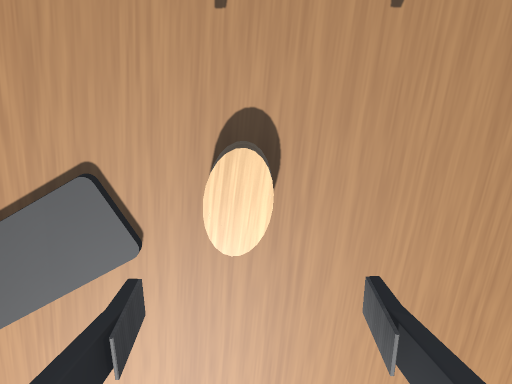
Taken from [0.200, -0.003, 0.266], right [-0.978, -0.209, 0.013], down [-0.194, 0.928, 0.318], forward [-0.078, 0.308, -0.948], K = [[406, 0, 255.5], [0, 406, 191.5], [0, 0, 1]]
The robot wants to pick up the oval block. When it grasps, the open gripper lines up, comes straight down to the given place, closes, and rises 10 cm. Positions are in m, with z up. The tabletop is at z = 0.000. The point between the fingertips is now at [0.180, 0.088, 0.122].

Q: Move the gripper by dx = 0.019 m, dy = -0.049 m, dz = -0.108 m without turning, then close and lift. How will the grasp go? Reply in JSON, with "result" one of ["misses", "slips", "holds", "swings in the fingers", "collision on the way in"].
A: {"result": "misses"}
